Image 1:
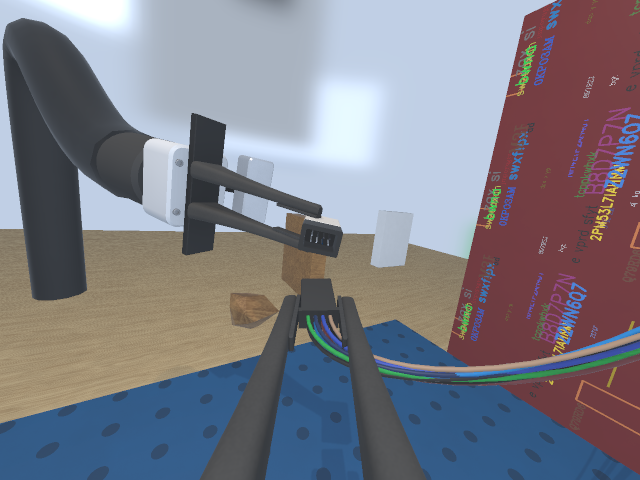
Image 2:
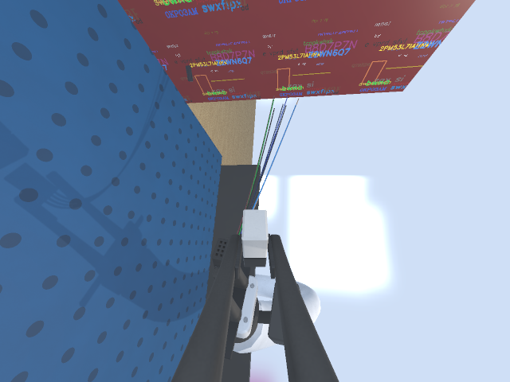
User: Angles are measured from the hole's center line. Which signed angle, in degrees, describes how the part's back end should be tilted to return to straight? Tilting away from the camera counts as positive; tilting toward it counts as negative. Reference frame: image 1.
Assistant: -5°
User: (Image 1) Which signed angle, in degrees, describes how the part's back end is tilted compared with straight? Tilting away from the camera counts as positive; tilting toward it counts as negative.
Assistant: +5°
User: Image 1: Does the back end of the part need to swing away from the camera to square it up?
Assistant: No
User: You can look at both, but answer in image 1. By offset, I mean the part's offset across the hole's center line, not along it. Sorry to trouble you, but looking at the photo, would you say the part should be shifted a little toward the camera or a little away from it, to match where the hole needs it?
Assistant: toward
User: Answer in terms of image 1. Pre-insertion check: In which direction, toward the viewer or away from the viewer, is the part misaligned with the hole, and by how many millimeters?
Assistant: Away from the viewer, 23 mm
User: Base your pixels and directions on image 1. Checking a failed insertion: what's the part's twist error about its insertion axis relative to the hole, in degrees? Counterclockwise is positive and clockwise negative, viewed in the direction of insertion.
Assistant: 11°
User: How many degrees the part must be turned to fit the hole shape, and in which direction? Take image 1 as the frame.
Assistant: 11° clockwise
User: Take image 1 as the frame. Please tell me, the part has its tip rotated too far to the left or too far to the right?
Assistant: Too far to the left.
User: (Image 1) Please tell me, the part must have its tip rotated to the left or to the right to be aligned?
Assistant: To the right.
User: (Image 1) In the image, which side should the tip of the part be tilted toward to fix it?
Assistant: Right
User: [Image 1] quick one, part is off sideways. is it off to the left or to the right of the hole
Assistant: to the left
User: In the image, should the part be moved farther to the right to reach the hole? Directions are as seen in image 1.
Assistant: Yes
